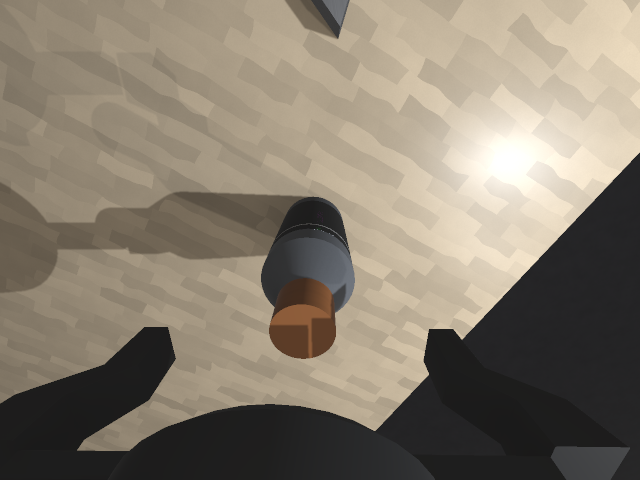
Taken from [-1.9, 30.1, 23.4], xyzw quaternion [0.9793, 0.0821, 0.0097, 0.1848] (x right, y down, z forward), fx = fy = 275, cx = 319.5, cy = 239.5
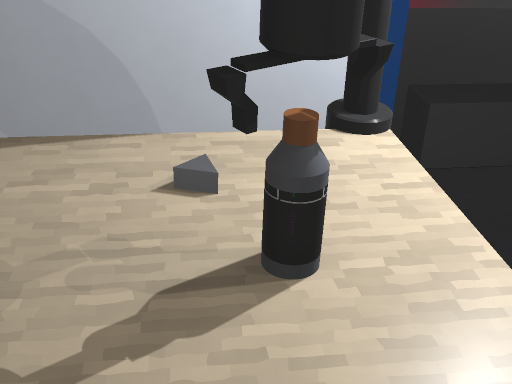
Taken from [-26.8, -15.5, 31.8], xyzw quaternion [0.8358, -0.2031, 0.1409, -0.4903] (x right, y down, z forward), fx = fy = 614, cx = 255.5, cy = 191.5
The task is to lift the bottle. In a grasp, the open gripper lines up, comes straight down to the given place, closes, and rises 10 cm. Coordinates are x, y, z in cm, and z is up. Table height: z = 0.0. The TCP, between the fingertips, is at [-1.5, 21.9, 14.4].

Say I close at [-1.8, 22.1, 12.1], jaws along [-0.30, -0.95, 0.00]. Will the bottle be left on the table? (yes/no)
no
